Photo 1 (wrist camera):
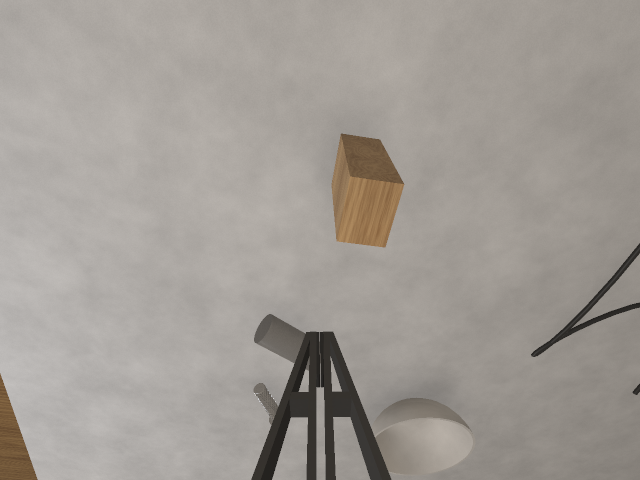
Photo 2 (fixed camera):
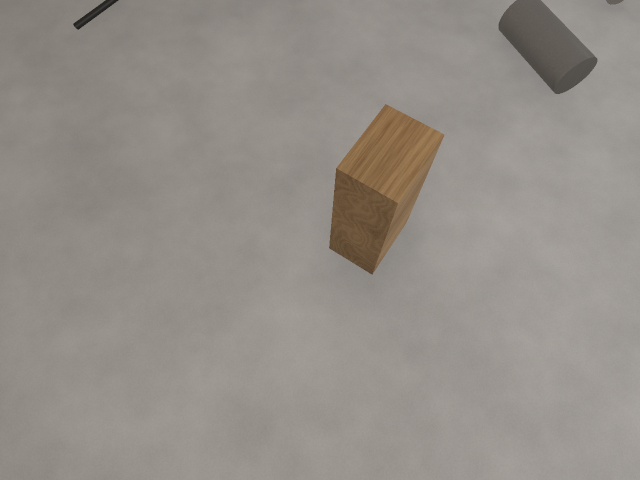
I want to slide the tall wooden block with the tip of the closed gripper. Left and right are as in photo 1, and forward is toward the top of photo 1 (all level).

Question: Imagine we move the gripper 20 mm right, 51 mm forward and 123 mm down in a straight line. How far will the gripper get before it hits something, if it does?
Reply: All the way
